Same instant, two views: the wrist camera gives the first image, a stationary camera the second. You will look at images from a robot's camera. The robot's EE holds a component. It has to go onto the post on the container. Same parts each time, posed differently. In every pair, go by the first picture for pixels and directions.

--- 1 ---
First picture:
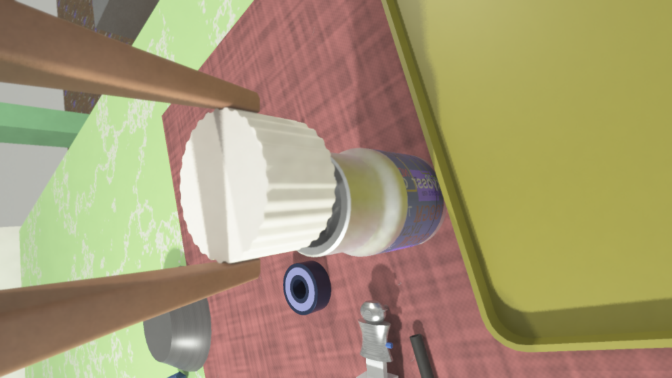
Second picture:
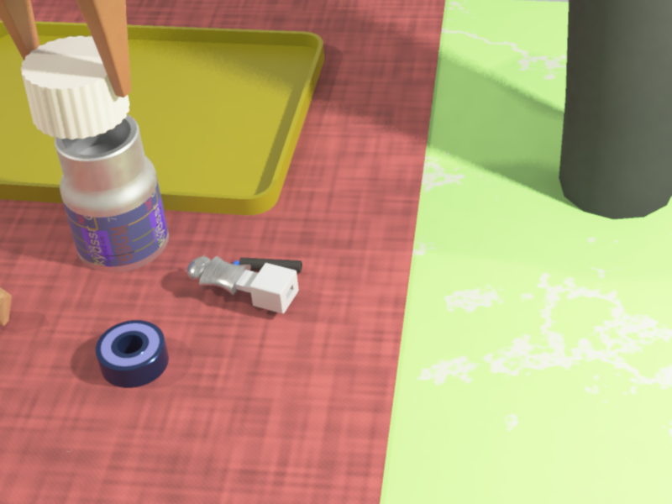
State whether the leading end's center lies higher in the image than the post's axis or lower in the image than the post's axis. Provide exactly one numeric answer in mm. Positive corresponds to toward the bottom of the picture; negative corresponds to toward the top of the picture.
-7
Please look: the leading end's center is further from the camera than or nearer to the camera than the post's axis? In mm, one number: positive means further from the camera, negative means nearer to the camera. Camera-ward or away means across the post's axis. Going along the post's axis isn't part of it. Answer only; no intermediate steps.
0
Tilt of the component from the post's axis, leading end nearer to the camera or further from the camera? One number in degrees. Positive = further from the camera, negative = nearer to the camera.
+2
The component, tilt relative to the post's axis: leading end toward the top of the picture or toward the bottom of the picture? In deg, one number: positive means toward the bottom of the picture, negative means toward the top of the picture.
-1

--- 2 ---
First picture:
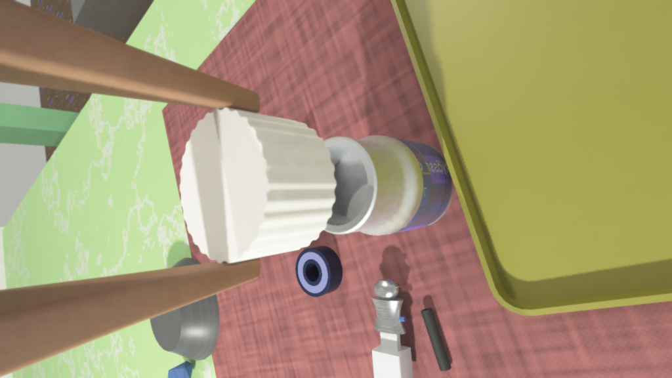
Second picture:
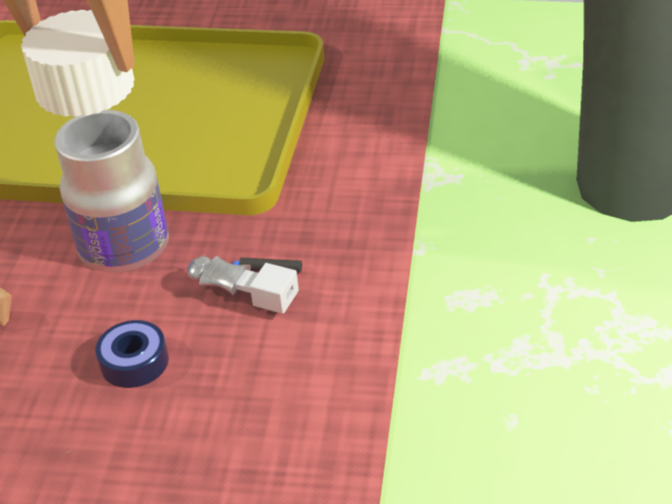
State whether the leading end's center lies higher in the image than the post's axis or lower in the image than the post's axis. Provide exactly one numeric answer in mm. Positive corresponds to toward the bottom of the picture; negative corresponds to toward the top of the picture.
0
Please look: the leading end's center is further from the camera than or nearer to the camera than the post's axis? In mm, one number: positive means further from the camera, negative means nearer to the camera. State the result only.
0
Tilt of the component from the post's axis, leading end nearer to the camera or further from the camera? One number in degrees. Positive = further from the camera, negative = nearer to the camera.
0
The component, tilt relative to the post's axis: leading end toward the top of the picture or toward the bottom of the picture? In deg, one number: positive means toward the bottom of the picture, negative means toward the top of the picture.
0

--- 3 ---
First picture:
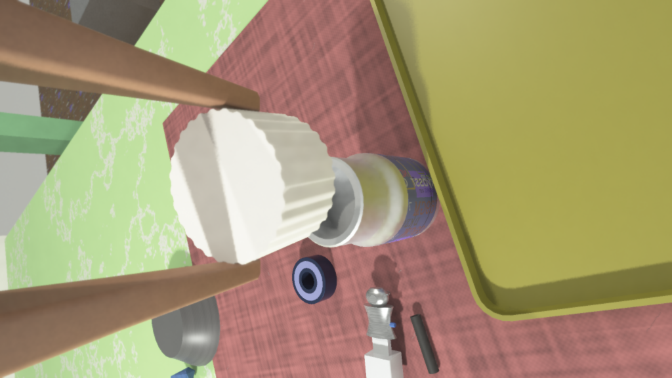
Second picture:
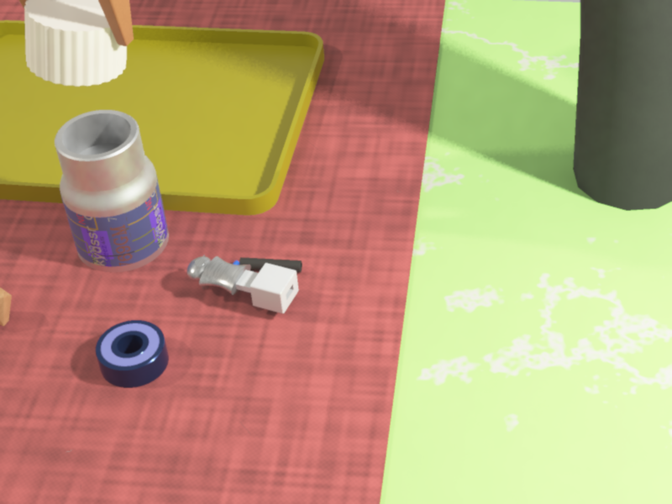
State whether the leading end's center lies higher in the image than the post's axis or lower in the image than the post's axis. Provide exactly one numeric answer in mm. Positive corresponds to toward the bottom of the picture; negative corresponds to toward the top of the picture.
-9
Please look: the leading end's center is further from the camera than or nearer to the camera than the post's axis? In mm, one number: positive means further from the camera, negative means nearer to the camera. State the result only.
-8
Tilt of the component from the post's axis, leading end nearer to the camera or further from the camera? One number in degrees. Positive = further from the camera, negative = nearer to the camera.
+10
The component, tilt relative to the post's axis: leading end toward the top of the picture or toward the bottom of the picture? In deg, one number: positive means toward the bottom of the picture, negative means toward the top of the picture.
-7
